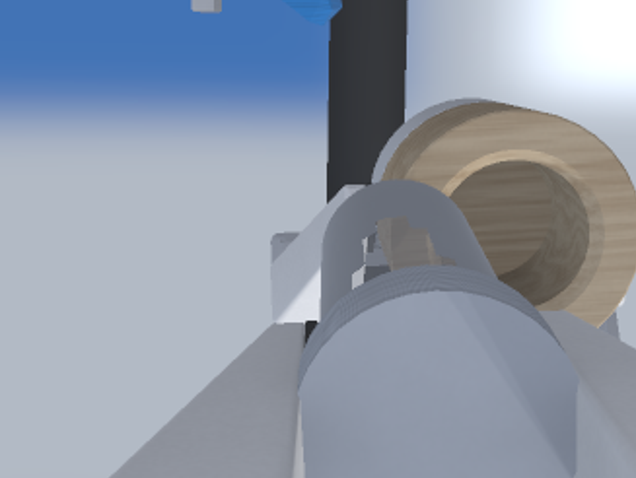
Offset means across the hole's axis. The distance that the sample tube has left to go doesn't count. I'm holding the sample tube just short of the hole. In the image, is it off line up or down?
down
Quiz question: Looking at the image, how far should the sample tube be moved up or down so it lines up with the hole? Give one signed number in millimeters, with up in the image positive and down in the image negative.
+2 mm
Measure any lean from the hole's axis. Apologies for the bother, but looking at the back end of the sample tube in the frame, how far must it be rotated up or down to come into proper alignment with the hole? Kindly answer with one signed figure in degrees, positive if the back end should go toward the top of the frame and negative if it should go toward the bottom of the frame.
+5°
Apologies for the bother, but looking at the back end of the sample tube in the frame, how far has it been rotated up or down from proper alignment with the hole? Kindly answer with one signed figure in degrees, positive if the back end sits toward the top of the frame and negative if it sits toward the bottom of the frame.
-5°
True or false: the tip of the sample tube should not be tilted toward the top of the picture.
True
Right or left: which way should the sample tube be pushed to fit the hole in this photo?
It should be pushed to the right.
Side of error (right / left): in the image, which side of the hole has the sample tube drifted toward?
Left
